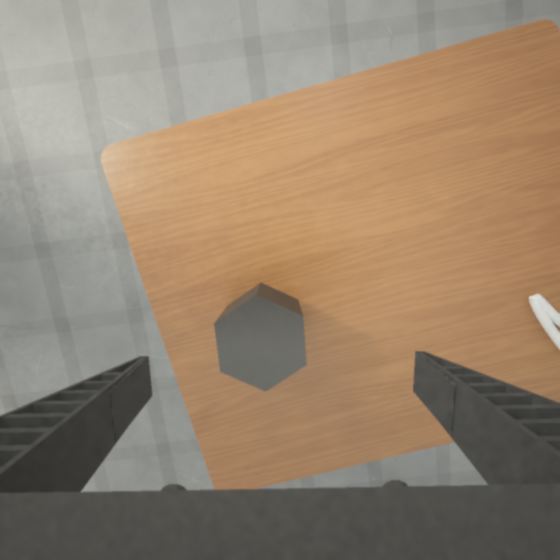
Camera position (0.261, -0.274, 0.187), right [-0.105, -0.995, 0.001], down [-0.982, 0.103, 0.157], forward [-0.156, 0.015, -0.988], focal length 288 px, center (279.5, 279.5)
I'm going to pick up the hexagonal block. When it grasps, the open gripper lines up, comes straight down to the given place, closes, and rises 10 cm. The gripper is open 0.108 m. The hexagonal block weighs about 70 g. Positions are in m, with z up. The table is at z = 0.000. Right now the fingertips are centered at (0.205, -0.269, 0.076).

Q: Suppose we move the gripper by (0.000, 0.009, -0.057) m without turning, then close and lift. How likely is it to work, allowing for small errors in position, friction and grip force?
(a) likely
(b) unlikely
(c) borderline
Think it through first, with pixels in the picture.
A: Open fingertips: (178, 332) and (356, 329)
Their height above the table: 0.019 m
Way in: clear.
The fingers overlap it by 0.021 m from their tips.
Width at the pads: 0.048 m
Once gripped, the pads press on it head-on.
Weight: about 70 g
Center of mass: (263, 332), 0.001 m horizontally from the middle of where it's gripped
The pads can hold that.
Answer: a
